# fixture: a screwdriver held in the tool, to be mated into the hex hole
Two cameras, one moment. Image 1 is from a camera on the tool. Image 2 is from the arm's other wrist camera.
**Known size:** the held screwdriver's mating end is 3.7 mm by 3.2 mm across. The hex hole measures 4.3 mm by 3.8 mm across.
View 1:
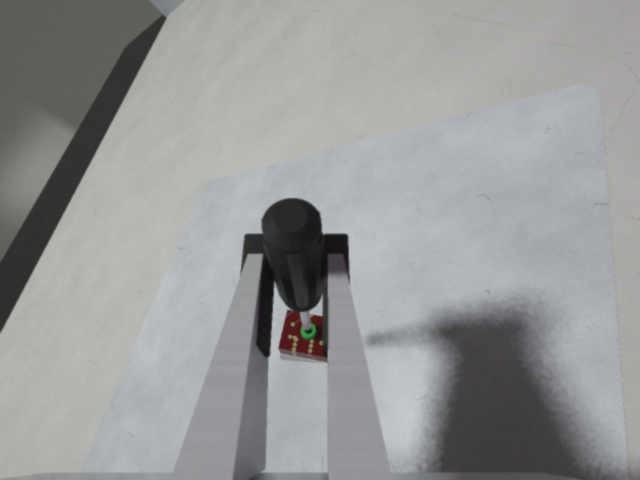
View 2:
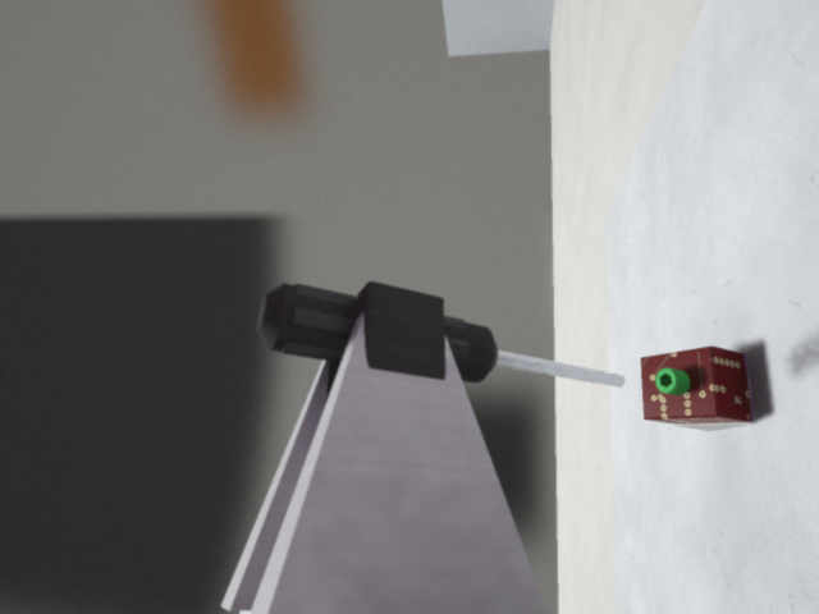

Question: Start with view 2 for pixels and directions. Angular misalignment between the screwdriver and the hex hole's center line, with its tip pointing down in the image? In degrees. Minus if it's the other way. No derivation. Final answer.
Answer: 0.2
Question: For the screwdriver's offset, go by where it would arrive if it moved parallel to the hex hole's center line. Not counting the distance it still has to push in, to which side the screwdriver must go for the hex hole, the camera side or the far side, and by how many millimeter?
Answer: To the far side, 1 mm.
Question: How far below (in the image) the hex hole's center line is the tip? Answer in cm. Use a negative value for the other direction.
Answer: 0.3
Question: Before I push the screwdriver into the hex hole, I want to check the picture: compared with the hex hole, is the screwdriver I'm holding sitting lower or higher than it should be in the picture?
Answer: lower
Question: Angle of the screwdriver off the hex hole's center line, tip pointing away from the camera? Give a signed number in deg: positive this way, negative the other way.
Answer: -0.6
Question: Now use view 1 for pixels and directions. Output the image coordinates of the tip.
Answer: [306, 326]
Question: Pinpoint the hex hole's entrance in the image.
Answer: [308, 329]
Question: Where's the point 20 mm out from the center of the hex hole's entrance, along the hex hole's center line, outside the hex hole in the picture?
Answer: [307, 319]
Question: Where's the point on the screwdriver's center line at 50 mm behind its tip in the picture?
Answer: [301, 287]
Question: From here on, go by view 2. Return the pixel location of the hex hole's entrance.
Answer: [665, 380]
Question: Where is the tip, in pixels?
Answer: [620, 381]
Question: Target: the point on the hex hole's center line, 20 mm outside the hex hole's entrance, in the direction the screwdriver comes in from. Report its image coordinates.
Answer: [615, 370]
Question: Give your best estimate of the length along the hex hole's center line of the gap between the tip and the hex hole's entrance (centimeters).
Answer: 1.8 cm
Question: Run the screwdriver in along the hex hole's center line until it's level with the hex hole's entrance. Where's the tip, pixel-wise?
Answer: [667, 389]
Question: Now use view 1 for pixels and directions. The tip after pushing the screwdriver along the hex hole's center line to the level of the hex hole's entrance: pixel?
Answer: [307, 335]
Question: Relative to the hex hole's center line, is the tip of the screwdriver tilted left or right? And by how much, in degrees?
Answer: Right, 0.5°
